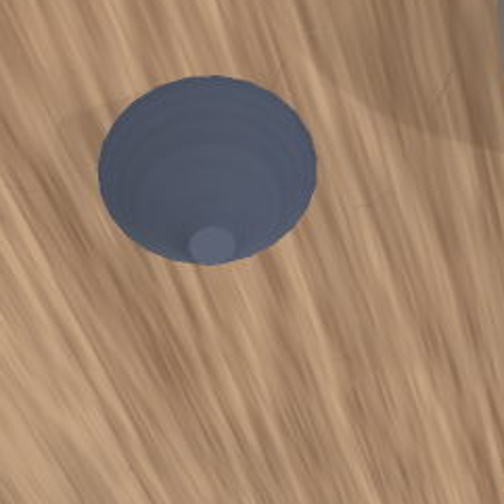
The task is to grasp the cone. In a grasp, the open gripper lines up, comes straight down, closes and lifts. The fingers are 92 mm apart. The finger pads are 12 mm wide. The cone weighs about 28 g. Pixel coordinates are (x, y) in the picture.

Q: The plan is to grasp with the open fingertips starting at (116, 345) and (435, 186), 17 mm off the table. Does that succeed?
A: No.
